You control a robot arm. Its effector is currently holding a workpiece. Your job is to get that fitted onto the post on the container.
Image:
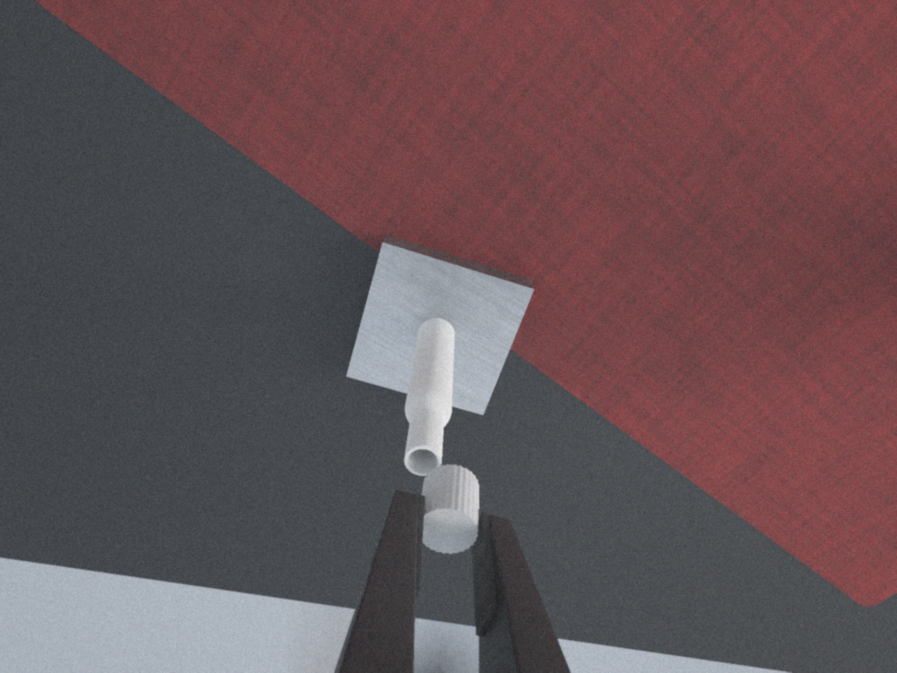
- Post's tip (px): (422, 461)
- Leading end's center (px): (451, 486)
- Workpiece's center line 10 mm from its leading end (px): (449, 509)
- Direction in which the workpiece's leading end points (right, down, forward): [0.06, -0.45, 0.89]

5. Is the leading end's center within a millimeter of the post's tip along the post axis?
Yes
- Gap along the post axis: 0.5 mm
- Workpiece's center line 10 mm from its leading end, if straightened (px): (450, 509)
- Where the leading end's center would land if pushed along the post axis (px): (451, 485)

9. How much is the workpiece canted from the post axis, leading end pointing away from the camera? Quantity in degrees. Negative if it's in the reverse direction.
-1

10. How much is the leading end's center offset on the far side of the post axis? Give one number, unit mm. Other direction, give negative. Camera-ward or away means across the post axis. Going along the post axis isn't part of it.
8.4

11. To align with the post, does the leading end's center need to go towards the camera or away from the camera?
Towards
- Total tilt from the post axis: 2 degrees
